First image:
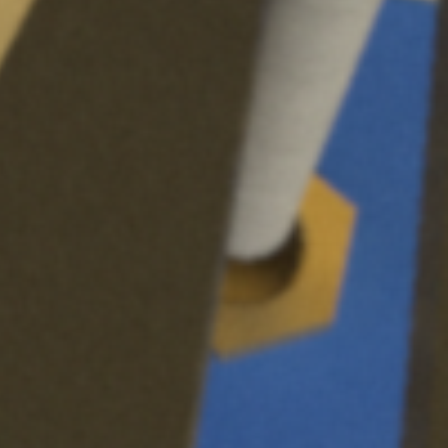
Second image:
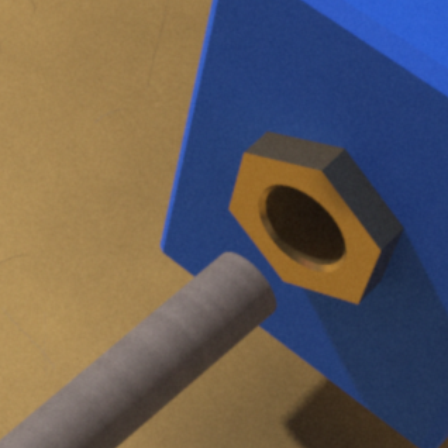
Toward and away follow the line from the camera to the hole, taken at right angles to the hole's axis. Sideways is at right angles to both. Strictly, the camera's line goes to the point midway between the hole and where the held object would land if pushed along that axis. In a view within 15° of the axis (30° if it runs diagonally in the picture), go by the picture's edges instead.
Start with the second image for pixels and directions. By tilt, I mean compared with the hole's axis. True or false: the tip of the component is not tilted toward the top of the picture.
True

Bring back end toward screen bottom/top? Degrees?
Toward screen bottom, 3°

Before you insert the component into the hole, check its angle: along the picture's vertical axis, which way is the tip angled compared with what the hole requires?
Down

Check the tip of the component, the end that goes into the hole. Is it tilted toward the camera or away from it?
Toward the camera

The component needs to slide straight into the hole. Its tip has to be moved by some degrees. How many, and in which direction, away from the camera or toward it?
6 degrees, away from the camera.
